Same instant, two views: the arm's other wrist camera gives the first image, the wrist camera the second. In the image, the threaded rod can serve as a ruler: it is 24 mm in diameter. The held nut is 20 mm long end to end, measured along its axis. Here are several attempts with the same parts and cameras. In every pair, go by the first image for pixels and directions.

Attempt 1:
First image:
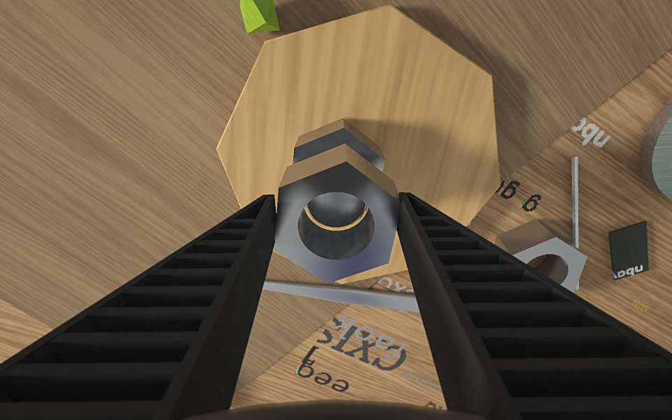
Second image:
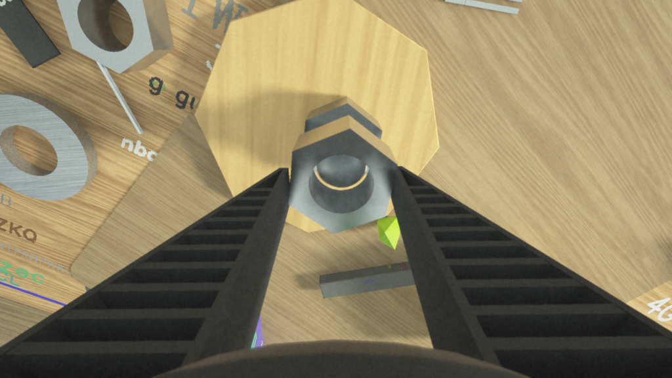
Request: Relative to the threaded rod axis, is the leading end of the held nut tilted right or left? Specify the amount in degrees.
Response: 0 degrees
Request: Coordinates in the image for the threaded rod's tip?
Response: (336, 201)
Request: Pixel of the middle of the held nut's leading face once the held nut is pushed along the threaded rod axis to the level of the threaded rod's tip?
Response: (336, 201)

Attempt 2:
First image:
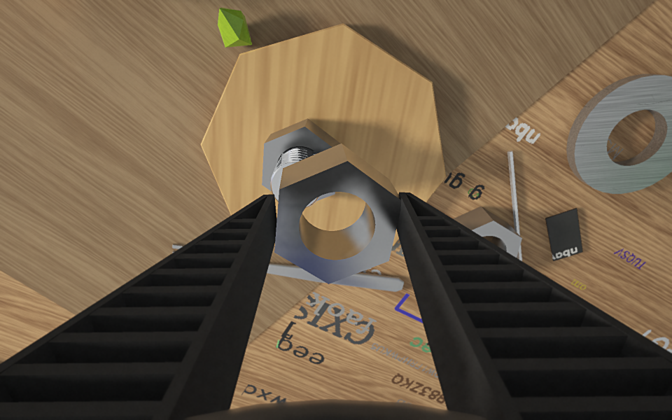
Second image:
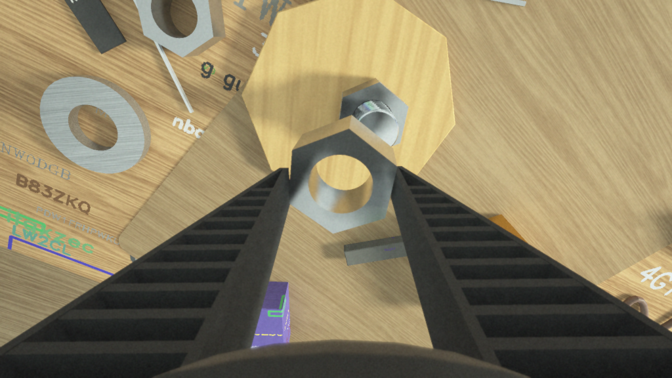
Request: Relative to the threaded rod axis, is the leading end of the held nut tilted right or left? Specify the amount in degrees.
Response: left, 4 degrees
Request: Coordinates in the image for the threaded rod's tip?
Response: (295, 187)
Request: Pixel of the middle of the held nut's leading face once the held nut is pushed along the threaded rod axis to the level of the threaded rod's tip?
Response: (333, 174)

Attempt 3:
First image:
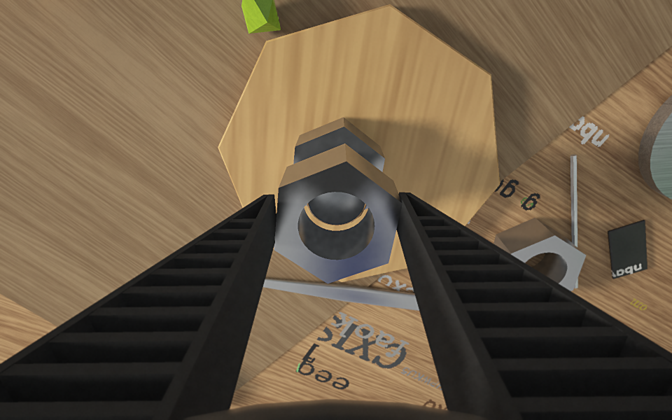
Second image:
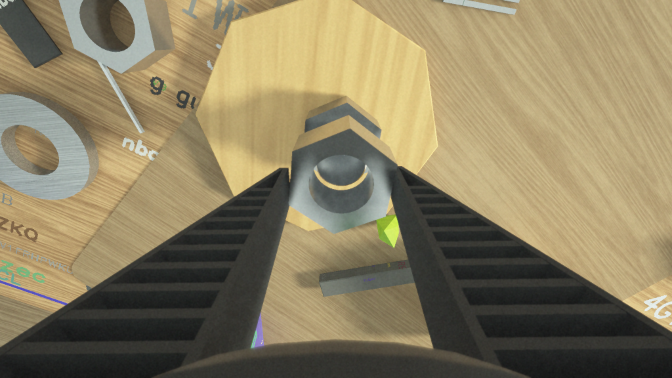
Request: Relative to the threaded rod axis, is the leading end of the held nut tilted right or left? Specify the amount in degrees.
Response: 0 degrees
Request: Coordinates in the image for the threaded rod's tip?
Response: (336, 199)
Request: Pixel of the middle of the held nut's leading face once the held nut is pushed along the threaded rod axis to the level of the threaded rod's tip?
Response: (336, 199)

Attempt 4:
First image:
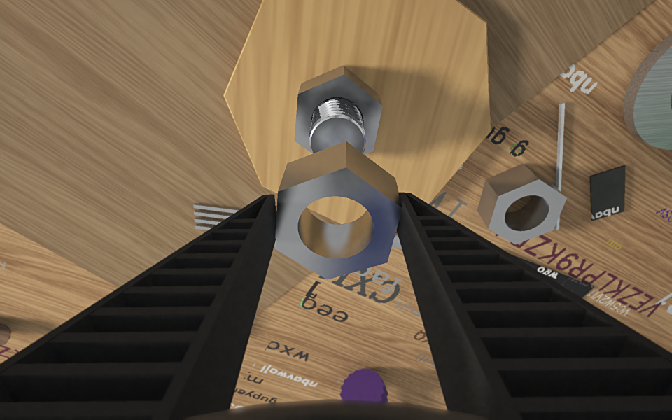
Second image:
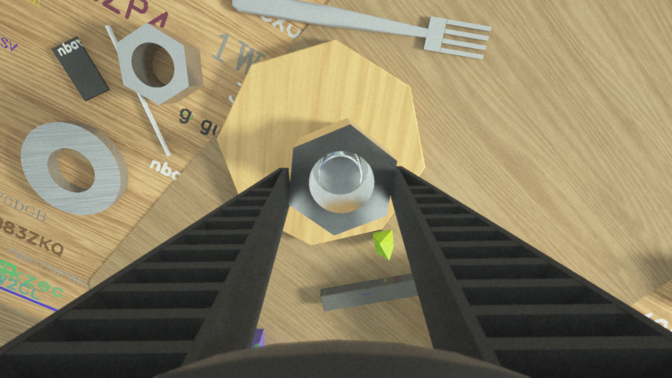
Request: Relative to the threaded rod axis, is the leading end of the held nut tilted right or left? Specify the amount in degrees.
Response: right, 2 degrees
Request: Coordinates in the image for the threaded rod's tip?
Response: (337, 143)
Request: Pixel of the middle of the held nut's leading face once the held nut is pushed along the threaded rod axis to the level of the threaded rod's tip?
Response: (337, 168)

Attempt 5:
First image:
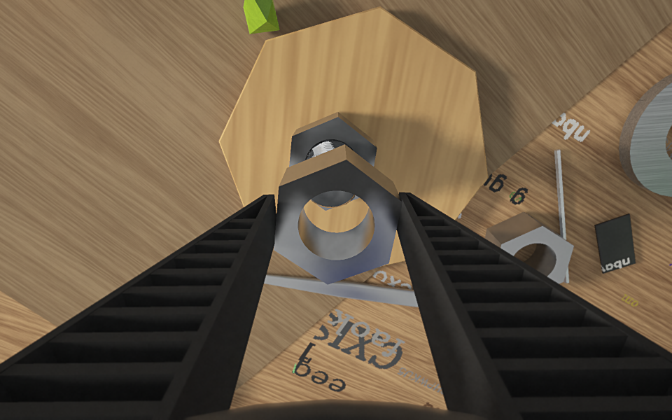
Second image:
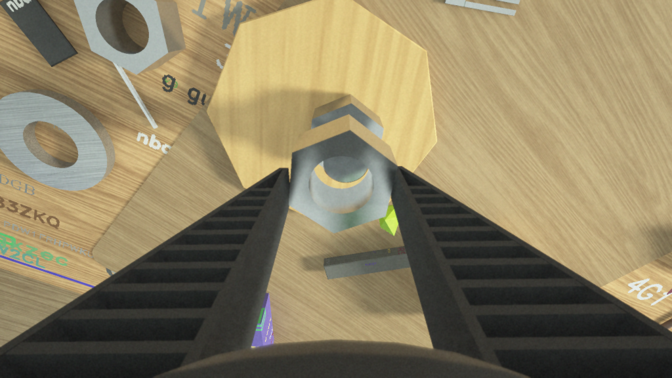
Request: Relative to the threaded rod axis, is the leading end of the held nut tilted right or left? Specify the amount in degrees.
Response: 0 degrees
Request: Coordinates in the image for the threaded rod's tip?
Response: (330, 181)
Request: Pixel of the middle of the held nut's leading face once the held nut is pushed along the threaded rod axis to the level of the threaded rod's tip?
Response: (336, 193)
